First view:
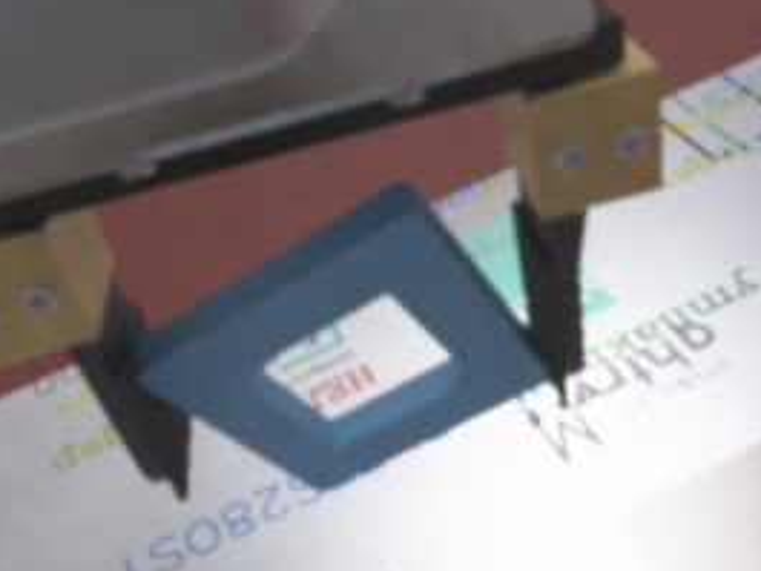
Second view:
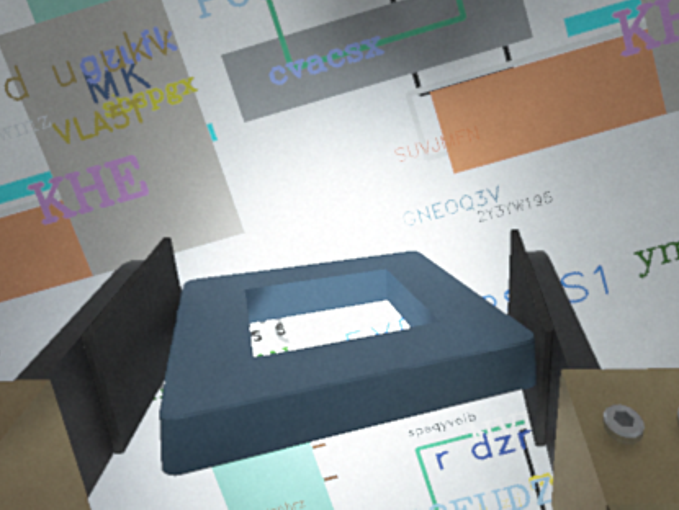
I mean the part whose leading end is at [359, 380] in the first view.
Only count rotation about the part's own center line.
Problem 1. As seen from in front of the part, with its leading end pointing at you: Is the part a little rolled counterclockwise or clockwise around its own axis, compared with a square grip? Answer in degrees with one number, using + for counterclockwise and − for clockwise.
21
